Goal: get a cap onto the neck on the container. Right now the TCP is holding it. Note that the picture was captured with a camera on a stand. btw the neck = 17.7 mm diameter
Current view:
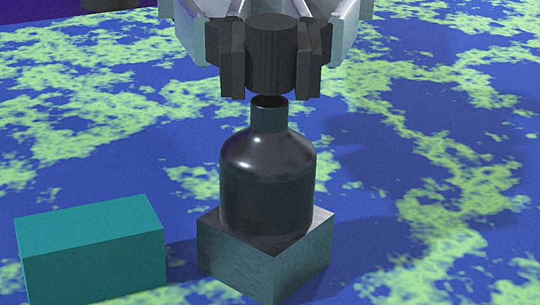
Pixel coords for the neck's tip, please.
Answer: (269, 100)

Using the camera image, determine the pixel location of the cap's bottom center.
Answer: (270, 85)

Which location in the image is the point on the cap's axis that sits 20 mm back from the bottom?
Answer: (270, 44)

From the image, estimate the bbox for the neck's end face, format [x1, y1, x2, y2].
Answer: [250, 93, 289, 108]

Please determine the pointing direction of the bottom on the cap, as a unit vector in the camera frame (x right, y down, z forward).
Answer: [-0.02, 0.86, 0.50]

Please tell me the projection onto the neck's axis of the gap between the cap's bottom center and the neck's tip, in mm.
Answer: 5

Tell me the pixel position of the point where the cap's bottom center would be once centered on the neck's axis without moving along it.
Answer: (270, 90)

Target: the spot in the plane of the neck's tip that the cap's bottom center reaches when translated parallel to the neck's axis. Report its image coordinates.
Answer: (269, 95)

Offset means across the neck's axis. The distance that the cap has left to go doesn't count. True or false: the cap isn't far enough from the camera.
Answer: False

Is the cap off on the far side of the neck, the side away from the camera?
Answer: Yes
